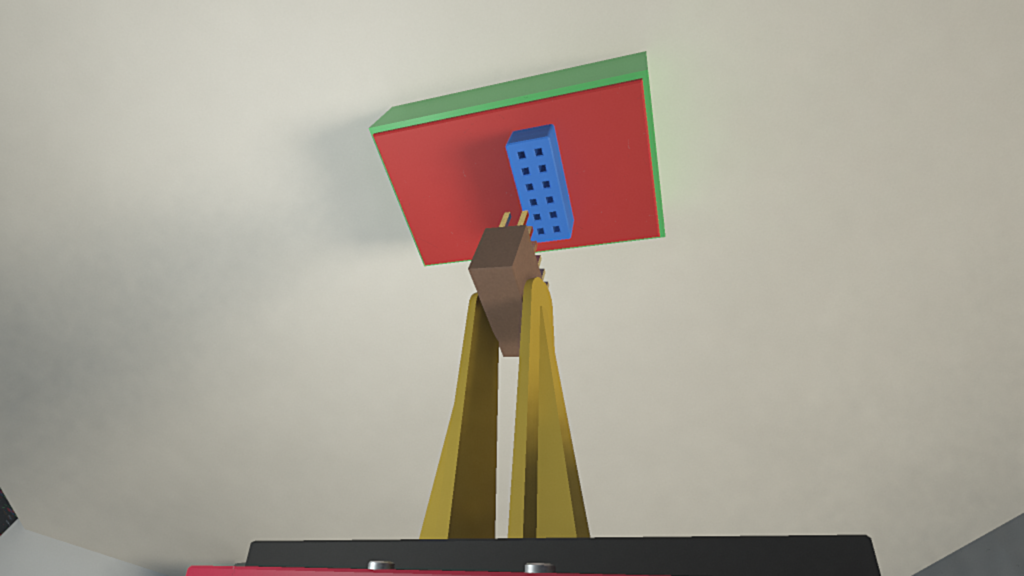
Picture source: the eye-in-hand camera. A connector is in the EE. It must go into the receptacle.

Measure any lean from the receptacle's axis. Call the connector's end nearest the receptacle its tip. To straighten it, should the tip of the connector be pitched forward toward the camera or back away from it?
The tip should be pitched back away from the camera.
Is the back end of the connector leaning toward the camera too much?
No
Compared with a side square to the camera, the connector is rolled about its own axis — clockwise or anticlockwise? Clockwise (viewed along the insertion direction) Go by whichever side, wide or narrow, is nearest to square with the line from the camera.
Anticlockwise
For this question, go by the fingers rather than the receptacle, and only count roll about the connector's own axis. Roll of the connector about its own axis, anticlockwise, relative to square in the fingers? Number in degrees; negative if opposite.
-12
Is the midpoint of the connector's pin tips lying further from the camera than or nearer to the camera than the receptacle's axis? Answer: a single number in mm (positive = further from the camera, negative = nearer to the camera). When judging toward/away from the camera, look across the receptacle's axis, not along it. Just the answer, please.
10
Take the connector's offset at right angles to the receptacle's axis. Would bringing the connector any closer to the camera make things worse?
No
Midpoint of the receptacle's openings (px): (539, 193)
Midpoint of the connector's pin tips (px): (528, 250)
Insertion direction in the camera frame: [0.18, -0.59, 0.79]
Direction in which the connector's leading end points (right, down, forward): [0.22, -0.67, 0.71]
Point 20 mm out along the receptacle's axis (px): (529, 227)
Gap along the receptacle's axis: 16 mm
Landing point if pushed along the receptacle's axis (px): (536, 222)
